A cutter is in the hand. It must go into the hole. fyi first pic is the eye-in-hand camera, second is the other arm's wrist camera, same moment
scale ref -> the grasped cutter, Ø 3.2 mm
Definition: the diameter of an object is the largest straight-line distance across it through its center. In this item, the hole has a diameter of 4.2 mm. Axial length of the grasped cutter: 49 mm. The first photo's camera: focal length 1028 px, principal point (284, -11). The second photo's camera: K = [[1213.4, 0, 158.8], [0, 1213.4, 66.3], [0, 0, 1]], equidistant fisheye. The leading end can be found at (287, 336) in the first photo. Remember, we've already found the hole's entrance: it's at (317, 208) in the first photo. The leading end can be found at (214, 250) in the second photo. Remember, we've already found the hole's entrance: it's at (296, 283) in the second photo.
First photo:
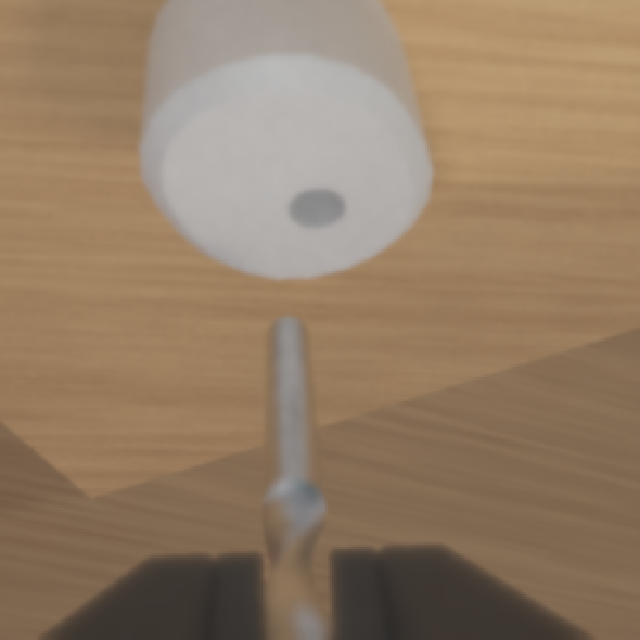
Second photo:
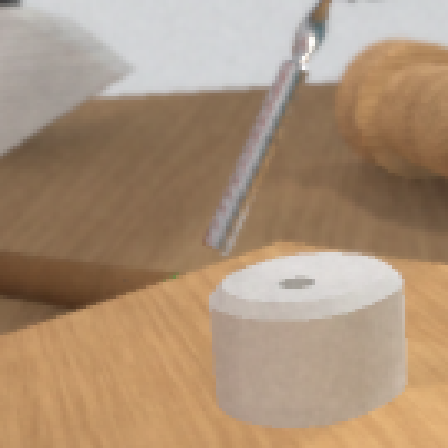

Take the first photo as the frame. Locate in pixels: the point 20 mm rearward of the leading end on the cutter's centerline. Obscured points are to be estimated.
(293, 491)
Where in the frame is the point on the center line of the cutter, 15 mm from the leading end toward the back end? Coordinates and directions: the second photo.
(271, 122)
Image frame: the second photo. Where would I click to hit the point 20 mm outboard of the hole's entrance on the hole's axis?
(284, 100)
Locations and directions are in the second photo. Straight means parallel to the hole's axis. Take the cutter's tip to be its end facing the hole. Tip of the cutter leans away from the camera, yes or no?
No
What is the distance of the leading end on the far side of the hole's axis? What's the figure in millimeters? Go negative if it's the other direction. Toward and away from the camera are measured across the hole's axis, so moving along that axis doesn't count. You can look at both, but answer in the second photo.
-1
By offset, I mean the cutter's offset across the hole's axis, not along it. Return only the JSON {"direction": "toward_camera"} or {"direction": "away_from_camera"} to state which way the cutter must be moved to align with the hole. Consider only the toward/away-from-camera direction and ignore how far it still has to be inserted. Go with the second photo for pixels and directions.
{"direction": "away_from_camera"}
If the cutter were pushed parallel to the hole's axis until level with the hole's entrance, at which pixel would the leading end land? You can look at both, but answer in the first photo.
(284, 284)
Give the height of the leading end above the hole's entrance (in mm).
5 mm
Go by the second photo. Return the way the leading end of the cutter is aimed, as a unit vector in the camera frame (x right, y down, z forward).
[-0.41, 0.90, -0.10]
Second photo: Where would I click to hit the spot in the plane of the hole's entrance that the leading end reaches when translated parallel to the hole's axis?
(217, 291)
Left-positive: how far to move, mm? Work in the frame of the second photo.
-9 mm
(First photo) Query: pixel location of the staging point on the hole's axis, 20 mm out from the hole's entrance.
(345, 480)
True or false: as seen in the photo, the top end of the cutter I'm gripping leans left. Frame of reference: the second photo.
False
